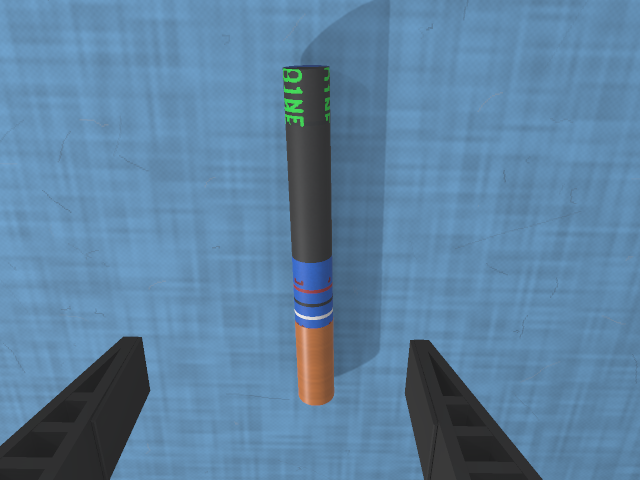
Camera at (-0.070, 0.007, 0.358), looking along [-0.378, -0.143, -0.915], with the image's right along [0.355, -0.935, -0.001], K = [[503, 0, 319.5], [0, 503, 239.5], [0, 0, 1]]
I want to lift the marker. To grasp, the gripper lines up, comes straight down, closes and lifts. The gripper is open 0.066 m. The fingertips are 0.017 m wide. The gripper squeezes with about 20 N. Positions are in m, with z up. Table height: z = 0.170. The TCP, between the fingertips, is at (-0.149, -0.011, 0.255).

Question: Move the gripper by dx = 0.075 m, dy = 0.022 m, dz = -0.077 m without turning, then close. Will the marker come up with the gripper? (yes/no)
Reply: no

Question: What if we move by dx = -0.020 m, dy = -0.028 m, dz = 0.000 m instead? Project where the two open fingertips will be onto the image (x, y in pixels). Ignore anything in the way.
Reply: (229, 448) and (468, 450)

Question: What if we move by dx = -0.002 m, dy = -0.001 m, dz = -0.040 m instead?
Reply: (187, 292) and (388, 294)

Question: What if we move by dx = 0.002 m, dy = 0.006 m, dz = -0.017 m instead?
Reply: (148, 314) and (383, 316)

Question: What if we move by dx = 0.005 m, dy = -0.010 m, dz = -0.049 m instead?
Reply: (223, 269) and (416, 271)

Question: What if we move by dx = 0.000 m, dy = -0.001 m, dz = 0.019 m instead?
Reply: (124, 420) and (425, 423)

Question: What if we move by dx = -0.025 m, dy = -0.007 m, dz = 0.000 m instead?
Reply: (152, 440) and (393, 442)

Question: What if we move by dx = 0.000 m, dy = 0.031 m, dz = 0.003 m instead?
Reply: (14, 335) and (291, 338)
